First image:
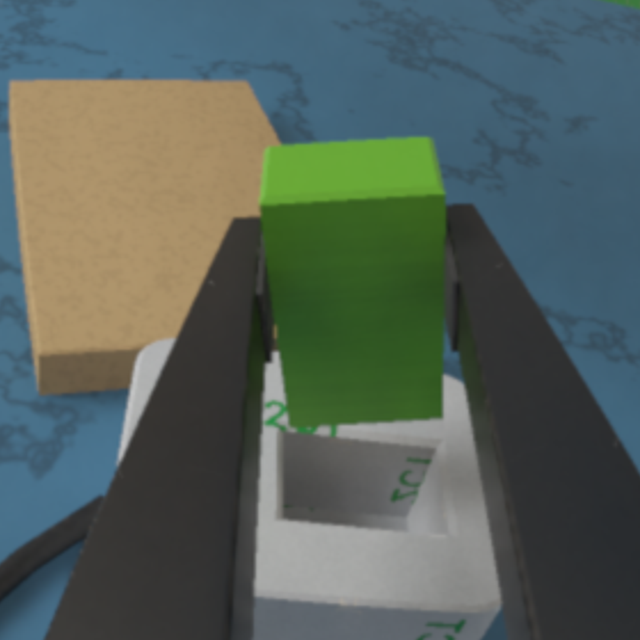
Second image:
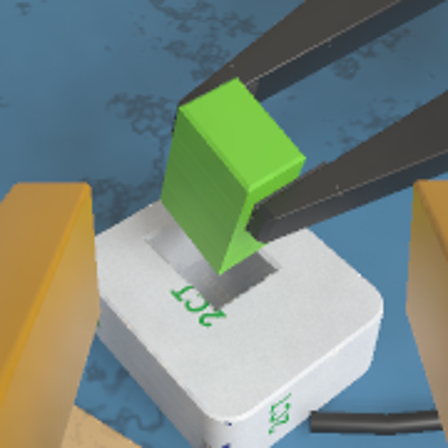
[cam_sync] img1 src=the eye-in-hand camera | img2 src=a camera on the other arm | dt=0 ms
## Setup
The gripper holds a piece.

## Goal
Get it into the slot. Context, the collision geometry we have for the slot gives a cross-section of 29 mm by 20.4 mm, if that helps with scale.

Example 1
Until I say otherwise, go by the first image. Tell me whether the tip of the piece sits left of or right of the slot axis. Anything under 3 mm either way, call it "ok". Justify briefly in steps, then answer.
Bottom at (364, 394), slot at (365, 477)
Gap along the axis ≈ 17.5 mm
Pushed straight in, it lands at (341, 463)
Its miss has a component of 27.1 px left
Scale that way ≈ 5.7 px/mm
Offset = 27.1 / 5.7 = 4.8 mm
So: left
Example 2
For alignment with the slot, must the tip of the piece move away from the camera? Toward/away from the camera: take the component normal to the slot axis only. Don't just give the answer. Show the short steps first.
The first image: bottom at (364, 394), slot at (365, 477)
The second image: bottom at (213, 223), slot at (211, 252)
Let g be the gap along the axis, d the offset away from the first image's camera, and s the offset to the right in the first image
s ≈ -4.7 mm
In the first image it looks 12.8 mm out along the axis: 0.67 g + 0.74 d + 0.02 s = 12.8
In the second image it looks 7.1 mm out along the axis: 0.63 g - 0.29 d + 0.72 s = 7.1
Solving: g = 17.4 mm, d = 1.7 mm
So: no
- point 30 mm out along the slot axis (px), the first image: (409, 353)
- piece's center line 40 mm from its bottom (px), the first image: (351, 180)
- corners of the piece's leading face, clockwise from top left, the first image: (296, 370), (428, 361), (437, 419), (294, 428)
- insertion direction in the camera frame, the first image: [-0.22, 0.76, 0.61]
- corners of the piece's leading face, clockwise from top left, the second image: (164, 203), (208, 177), (262, 244), (218, 272)
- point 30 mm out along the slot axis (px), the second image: (212, 174)
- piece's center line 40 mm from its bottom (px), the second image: (240, 136)
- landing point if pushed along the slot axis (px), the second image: (213, 267)
